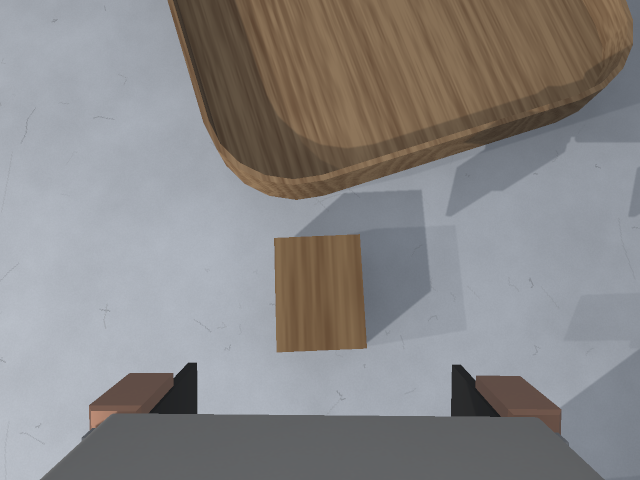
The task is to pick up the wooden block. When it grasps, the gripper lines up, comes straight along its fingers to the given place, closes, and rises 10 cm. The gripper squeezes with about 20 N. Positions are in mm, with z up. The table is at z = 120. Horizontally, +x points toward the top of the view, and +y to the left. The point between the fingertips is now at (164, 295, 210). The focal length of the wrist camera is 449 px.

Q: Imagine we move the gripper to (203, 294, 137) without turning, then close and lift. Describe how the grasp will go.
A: It's held firmly, and lifts cleanly.

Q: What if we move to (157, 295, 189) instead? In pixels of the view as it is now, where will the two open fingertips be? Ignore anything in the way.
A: (211, 402) and (436, 404)

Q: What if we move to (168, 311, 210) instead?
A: (153, 380) and (404, 382)
